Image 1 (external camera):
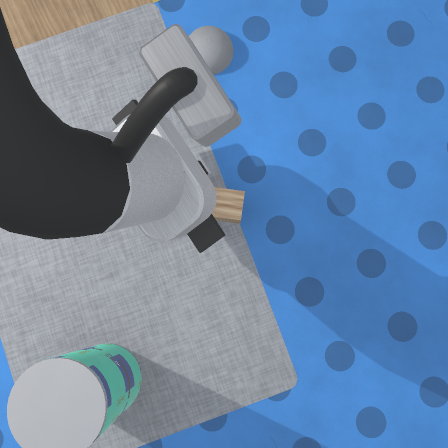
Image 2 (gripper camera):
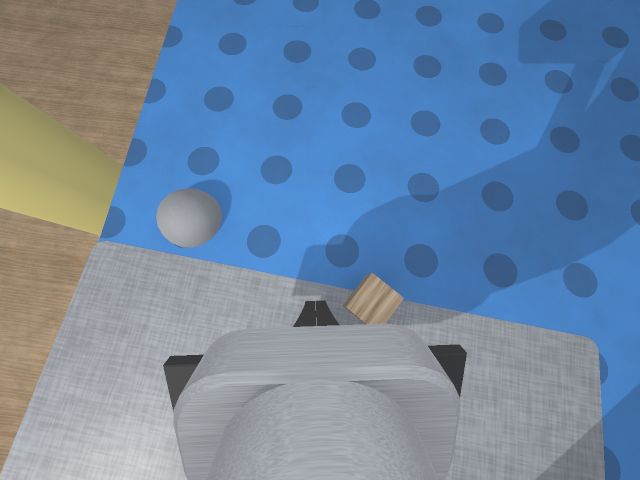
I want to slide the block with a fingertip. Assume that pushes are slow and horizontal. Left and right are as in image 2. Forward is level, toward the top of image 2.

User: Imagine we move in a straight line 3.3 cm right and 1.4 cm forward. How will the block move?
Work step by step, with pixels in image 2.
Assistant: The push goes from (315, 310) to (370, 286).
In image 2, it goes mostly right.
The center of mass is at (371, 302).
The push's line passes above the center of mass.
Pushing right, above the center of mass, turns it clockwise.
Answer: It slides, and turns clockwise by about 35° (seen from above).
